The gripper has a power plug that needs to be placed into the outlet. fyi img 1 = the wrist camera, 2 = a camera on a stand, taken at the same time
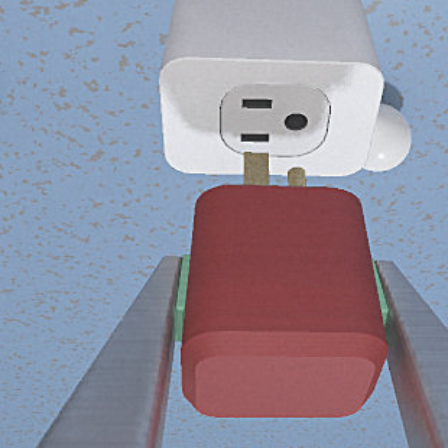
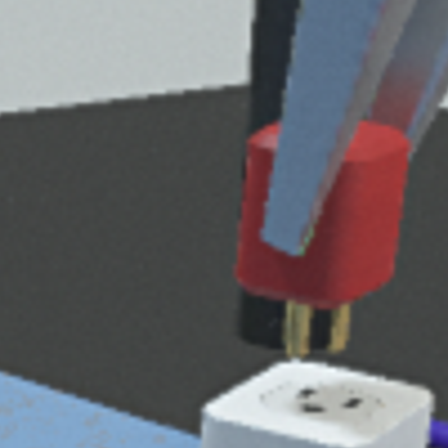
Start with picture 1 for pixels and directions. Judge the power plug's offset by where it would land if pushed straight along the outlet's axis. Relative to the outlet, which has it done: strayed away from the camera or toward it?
away
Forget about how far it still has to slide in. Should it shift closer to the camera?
Yes
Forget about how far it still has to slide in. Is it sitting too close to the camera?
No
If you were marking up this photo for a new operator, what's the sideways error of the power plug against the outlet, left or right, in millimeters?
Left, 1 mm
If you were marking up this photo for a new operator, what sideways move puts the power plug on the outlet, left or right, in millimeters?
Right, 1 mm
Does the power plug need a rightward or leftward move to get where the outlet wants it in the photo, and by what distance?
Rightward, 1 mm
